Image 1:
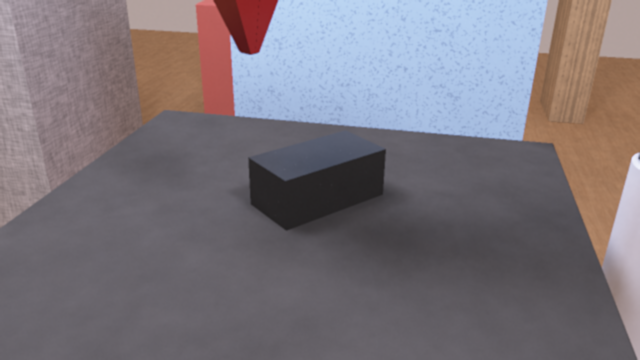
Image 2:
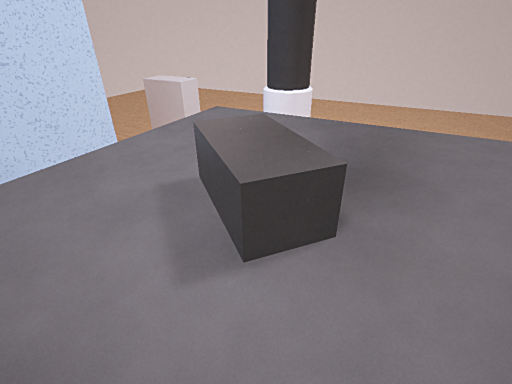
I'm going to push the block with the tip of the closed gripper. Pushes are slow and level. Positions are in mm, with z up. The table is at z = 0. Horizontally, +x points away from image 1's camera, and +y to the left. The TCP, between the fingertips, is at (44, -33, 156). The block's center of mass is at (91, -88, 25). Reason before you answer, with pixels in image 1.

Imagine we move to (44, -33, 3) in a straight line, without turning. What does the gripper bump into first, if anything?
Path of the gripper's tip: (249, 53) to (256, 220)
Height above the table: 156 mm to 3 mm
After 125 mm, a finger hits the block at (272, 172).
Answer: The block
